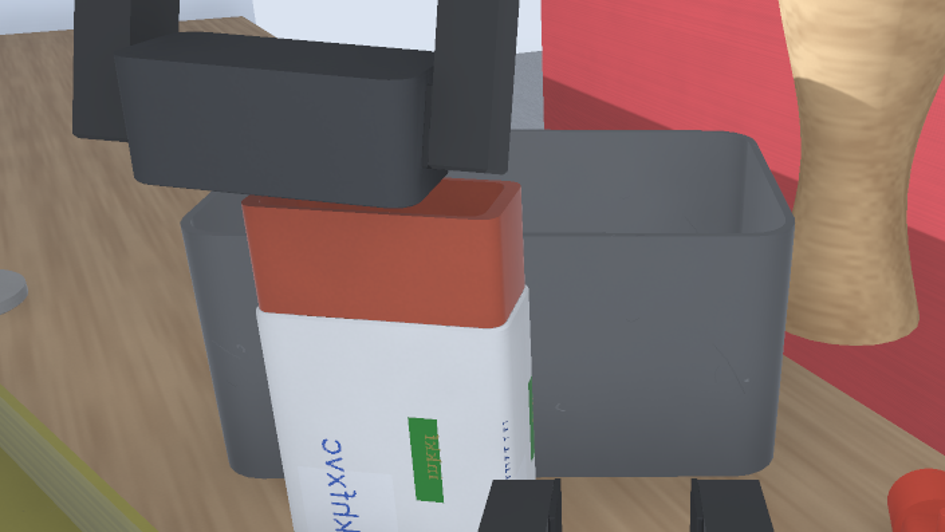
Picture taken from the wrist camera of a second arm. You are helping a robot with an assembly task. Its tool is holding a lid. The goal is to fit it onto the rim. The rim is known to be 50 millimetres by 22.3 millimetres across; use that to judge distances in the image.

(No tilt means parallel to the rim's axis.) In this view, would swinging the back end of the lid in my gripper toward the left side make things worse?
No
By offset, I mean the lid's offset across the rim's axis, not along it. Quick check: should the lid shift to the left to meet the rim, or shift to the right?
It should shift to the right.
